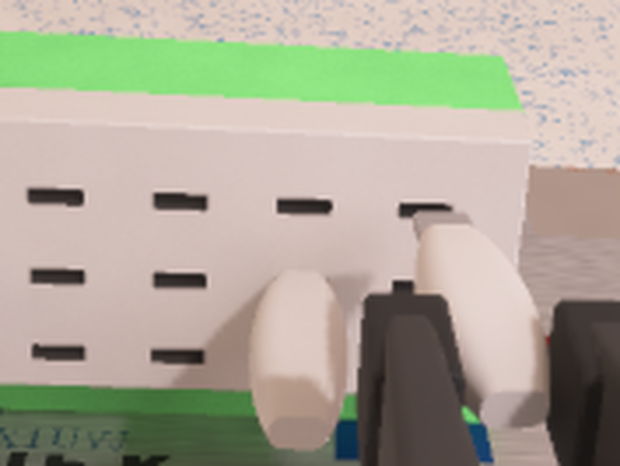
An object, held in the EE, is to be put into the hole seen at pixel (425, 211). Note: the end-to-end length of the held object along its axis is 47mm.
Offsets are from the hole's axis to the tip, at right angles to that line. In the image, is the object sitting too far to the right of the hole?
Yes

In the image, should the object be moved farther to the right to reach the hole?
No

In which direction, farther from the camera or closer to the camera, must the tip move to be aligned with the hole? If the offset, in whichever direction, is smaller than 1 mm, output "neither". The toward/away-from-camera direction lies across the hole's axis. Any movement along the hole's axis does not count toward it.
farther

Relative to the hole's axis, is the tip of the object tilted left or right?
left

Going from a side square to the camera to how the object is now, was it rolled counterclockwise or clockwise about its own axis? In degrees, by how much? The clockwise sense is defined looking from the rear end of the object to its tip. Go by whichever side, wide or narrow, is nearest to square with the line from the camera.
24° clockwise

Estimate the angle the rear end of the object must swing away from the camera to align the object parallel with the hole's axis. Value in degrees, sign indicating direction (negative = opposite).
-3

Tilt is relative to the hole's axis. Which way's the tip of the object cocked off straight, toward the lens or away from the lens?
Toward

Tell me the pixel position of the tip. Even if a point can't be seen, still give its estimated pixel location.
[440, 219]

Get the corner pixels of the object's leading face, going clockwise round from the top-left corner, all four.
[415, 212], [466, 212], [465, 225], [413, 226]

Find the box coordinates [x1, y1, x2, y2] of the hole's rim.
[398, 203, 452, 220]

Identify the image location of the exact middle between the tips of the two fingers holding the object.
[495, 356]

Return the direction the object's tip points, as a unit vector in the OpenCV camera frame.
[-0.16, -0.41, 0.90]

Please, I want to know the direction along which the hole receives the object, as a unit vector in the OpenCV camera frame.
[-0.06, -0.38, 0.92]

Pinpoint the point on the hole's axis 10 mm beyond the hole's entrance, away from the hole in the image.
[430, 240]

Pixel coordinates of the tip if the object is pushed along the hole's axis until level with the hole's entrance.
[430, 171]
